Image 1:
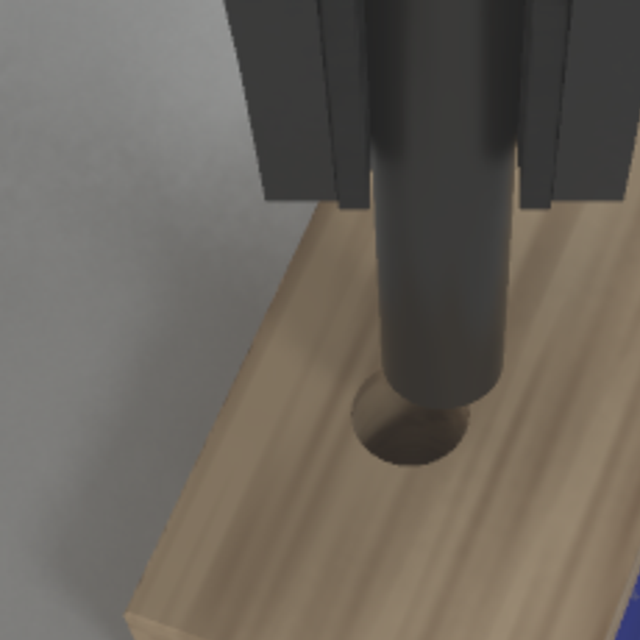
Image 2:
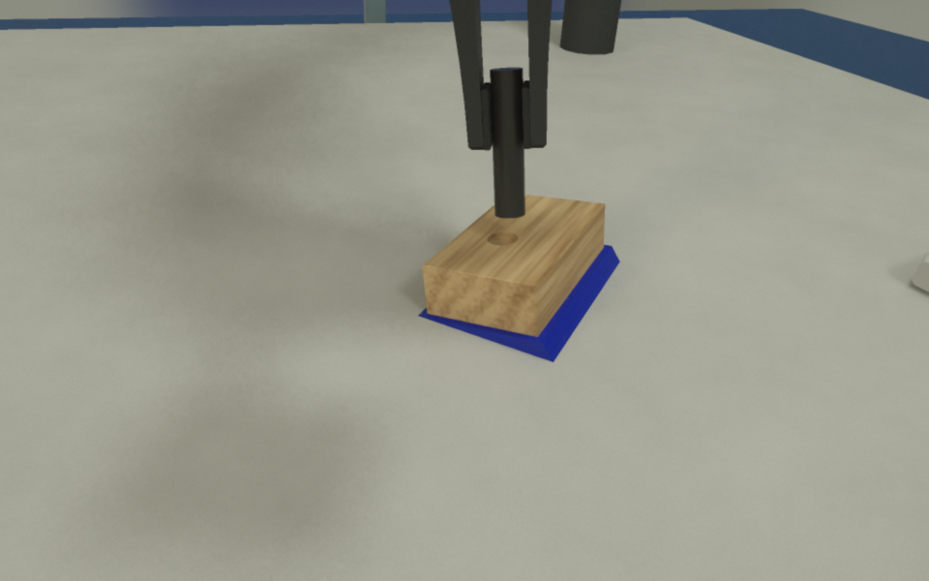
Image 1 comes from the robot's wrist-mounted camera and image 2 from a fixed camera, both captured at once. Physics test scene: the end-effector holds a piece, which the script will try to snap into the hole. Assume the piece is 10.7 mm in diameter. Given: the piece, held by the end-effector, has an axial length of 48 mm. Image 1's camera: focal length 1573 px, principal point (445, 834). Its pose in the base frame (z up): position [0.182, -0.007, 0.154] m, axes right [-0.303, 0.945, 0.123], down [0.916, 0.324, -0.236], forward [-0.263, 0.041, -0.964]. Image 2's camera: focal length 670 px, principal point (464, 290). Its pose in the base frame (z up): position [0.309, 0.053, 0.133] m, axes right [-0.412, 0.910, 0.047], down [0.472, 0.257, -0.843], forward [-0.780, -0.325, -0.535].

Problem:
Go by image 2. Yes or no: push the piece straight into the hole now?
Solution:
No. Swing the piece's tail end 6 deg toward the viewer, pivoting on its tip. Shift the piece 3.0 mm to the left and 0.7 mm away from the viewer. Then push it straight in.
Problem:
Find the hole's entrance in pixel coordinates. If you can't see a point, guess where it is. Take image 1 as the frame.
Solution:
(410, 413)
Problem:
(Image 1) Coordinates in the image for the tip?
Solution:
(442, 359)
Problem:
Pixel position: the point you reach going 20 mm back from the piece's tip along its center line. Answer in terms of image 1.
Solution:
(443, 183)
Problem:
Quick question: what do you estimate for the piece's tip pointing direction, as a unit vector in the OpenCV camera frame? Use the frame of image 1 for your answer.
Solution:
[-0.01, 0.39, 0.92]
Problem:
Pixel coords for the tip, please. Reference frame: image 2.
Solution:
(510, 214)
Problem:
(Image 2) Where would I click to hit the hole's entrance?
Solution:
(502, 238)
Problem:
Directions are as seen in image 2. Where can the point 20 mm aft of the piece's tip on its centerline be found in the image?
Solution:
(508, 156)
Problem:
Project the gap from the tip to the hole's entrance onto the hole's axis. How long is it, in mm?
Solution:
9.5 mm
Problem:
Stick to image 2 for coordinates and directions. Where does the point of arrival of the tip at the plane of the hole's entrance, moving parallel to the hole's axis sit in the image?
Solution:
(511, 239)
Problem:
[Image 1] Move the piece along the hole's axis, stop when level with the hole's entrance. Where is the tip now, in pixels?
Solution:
(442, 417)
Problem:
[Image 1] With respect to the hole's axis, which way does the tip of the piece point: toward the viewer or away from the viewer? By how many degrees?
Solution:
6 deg toward
